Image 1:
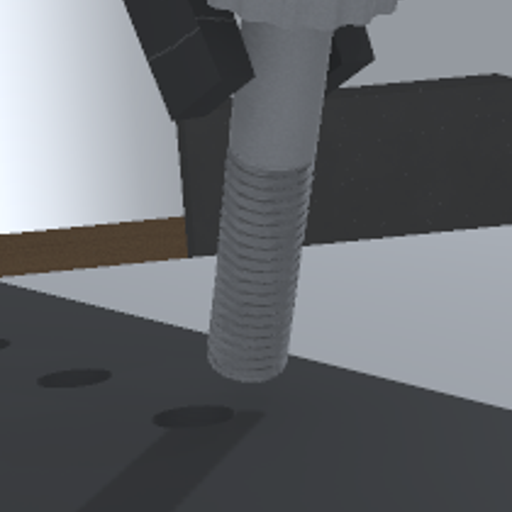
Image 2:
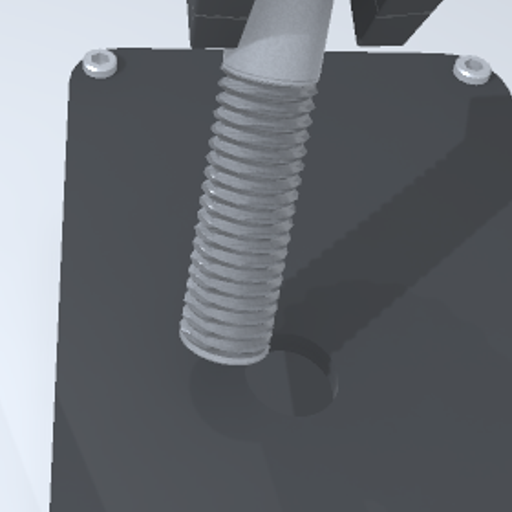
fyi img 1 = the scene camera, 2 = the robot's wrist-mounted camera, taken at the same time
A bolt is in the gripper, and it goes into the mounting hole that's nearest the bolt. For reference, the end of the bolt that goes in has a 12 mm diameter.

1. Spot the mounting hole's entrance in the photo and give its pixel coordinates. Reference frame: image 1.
[193, 416]

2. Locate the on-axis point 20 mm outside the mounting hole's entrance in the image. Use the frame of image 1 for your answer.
[181, 279]

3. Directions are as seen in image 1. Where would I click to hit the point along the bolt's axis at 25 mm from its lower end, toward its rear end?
[263, 216]

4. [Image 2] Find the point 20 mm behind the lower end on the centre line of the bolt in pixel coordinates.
[248, 198]

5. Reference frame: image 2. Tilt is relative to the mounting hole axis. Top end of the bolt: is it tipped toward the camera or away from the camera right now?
away

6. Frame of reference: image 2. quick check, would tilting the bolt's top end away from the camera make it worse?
yes

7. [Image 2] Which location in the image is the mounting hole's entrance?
[291, 373]

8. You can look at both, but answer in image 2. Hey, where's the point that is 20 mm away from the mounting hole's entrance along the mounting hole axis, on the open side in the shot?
[315, 282]

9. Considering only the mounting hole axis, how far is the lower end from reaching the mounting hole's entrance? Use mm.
6.6 mm

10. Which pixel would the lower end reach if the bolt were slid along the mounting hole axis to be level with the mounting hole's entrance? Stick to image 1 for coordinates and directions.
[250, 403]

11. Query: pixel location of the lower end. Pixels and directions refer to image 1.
[246, 358]

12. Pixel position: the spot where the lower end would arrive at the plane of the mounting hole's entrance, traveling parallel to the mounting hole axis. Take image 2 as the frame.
[218, 370]

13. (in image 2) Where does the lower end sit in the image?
[223, 342]

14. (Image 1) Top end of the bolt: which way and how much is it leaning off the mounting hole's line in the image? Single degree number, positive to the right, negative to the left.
9°

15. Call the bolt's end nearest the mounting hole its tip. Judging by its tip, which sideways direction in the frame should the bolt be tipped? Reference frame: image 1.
Right
